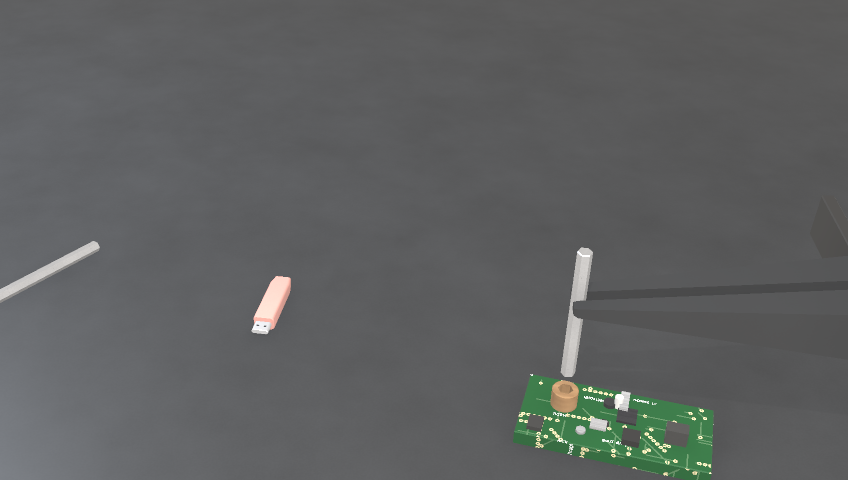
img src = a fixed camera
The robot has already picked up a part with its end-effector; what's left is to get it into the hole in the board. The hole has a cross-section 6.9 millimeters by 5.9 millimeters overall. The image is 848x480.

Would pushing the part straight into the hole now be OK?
No. Tilt the part's rear end 5° to the far side, pivoting on its lower end. Roll it 14° clockwise, as seen from its rear end. Then guide it straight in.

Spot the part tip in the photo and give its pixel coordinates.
(567, 373)

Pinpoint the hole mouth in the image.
(565, 388)

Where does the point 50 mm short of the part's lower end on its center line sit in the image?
(580, 284)

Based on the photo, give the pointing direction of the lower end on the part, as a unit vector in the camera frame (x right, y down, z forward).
[-0.01, 0.80, 0.61]

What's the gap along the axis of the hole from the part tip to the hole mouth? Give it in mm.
9.0 mm

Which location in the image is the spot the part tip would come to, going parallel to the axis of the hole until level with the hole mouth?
(565, 389)

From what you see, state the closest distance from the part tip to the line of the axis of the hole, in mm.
0.2 mm
